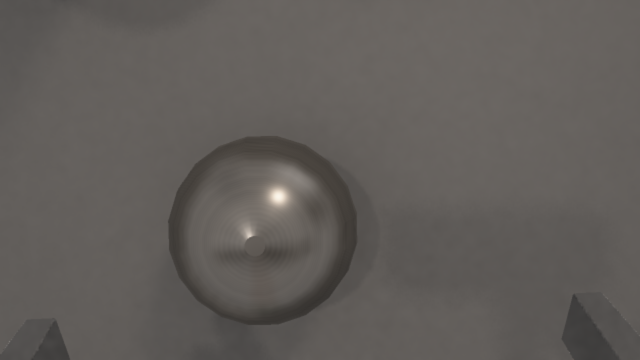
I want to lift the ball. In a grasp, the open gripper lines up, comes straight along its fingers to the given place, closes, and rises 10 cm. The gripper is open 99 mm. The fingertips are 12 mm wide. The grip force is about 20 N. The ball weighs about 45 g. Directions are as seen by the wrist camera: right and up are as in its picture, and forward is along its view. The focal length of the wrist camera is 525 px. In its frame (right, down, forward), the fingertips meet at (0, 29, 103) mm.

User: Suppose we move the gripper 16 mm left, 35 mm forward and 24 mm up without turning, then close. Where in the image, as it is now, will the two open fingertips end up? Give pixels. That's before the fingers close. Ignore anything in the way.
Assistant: (69, 209) and (444, 193)

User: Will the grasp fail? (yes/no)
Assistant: no
